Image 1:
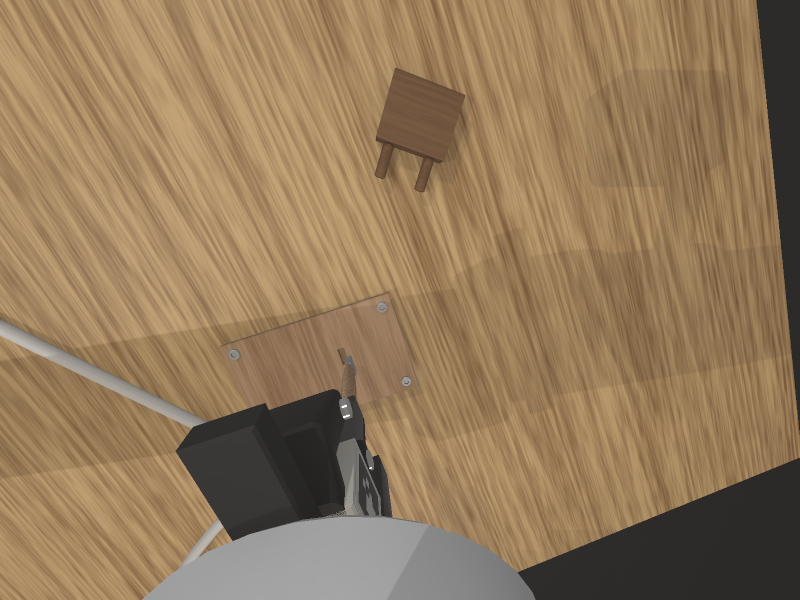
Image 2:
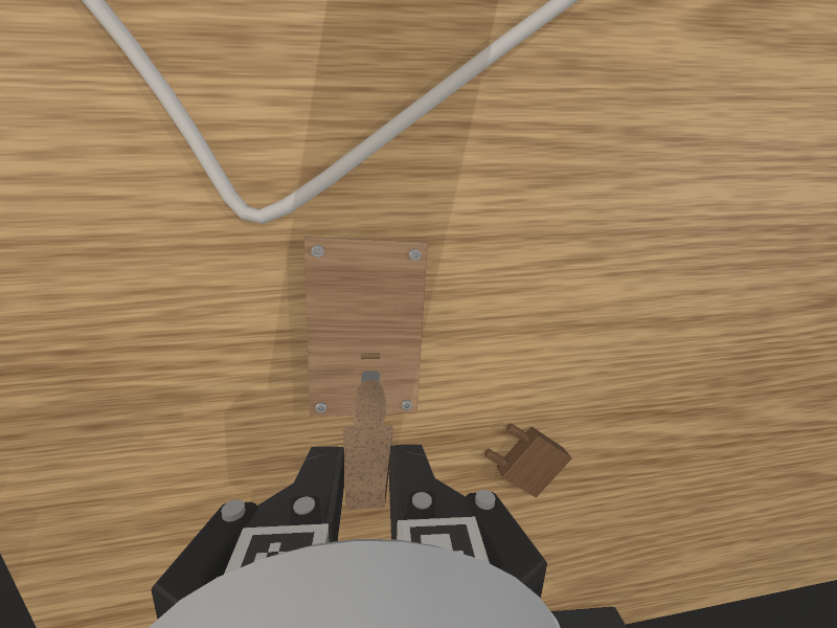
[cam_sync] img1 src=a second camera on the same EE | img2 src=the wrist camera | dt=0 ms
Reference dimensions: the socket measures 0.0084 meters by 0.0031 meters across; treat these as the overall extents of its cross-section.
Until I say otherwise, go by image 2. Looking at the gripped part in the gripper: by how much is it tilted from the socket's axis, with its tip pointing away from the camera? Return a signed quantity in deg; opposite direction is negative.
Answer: 0.3

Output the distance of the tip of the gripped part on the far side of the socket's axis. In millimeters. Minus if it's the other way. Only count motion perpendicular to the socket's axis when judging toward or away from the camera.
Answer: 4.4

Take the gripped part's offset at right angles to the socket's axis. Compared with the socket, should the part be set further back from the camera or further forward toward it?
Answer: Further forward

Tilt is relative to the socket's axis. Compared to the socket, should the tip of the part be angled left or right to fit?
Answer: Left.
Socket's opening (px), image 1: (343, 356)
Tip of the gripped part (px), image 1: (351, 360)
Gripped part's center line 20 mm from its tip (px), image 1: (349, 382)
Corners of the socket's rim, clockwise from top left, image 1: (337, 350), (343, 348), (349, 363), (343, 365)
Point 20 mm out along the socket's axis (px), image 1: (340, 374)
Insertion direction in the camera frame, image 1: [-0.09, -0.24, 0.97]
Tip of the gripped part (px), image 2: (371, 372)
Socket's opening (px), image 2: (370, 356)
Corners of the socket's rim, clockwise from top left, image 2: (361, 353), (379, 353), (379, 359), (361, 359)
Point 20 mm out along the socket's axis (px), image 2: (372, 375)
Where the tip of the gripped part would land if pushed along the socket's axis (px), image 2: (370, 365)
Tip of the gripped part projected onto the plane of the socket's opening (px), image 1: (351, 353)

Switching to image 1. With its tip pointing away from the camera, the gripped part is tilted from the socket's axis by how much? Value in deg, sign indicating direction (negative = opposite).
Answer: -2.7
